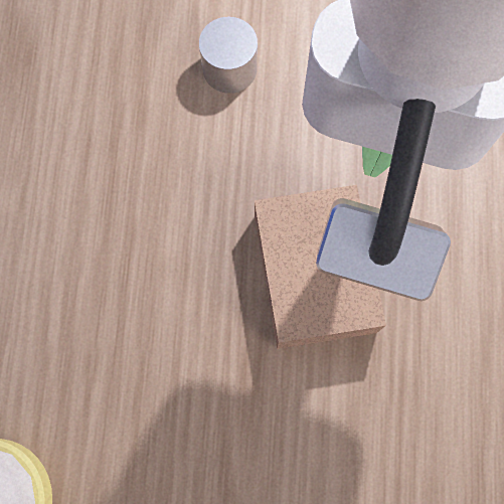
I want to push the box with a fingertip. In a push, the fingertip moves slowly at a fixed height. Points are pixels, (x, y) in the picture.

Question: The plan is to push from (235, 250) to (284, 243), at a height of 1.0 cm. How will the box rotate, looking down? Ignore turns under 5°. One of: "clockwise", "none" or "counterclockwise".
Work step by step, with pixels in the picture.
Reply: In the picture, it goes mostly right.
The center of mass is at (316, 267).
The push's line passes above the center of mass.
Pushing right, above the center of mass, turns it clockwise.
Answer: clockwise
